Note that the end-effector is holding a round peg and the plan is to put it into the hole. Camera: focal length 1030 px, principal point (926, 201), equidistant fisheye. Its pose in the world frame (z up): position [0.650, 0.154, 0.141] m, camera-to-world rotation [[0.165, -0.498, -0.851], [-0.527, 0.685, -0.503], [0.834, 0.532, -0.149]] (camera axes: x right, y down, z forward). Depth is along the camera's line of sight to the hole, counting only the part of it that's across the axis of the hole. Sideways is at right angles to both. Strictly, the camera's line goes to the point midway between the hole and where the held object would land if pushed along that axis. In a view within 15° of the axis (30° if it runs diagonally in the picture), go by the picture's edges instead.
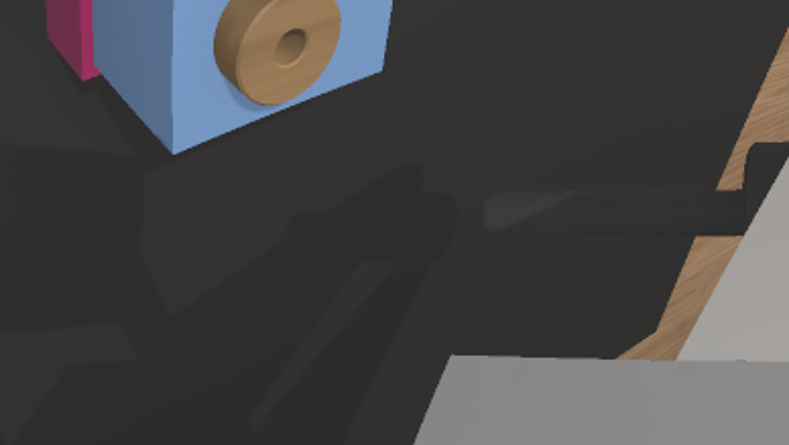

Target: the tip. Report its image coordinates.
(480, 214)
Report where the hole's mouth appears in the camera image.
(291, 48)
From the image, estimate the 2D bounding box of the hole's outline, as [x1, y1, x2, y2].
[275, 30, 307, 66]
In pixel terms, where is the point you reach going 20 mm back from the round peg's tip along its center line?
(647, 213)
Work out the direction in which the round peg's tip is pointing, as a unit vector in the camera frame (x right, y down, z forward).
[-1.00, 0.01, -0.01]
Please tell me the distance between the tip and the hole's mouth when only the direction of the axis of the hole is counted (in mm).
38
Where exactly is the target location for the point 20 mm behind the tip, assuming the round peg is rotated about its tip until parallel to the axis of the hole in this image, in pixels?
(610, 315)
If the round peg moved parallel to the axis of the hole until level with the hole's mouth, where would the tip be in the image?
(290, 57)
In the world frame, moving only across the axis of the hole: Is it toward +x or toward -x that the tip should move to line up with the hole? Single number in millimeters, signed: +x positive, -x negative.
1
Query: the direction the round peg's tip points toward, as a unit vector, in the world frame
[-0.16, 0.54, -0.83]
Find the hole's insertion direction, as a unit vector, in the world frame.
[0.00, 0.00, -1.00]
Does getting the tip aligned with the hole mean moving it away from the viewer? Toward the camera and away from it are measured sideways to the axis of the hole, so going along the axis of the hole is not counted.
No
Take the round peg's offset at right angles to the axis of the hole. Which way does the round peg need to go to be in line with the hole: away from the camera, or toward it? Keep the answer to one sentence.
It needs to go toward the camera.
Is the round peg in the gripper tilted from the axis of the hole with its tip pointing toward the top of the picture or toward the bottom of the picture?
Down
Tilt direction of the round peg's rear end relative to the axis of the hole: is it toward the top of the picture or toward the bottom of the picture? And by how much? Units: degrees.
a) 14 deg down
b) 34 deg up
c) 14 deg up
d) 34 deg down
b
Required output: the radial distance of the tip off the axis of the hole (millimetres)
1
